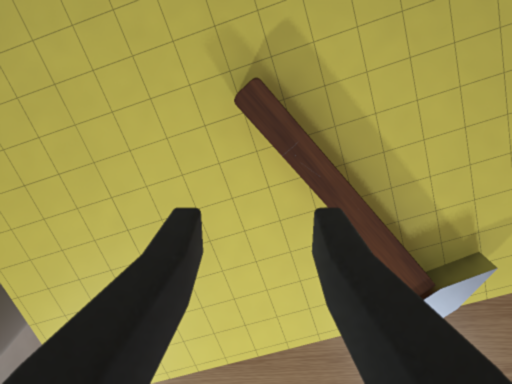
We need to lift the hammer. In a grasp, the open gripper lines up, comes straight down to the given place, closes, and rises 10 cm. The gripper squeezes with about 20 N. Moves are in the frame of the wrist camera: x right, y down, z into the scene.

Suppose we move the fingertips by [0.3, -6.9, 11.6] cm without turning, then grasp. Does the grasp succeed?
No

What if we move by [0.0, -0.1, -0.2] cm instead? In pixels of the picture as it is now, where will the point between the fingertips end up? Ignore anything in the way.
[257, 230]

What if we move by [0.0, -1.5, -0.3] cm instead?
[257, 187]

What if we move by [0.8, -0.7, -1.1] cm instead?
[286, 213]

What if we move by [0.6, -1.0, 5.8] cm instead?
[270, 197]

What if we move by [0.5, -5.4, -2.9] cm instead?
[280, 28]

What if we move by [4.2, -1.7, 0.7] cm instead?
[379, 181]

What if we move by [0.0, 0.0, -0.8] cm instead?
[257, 235]
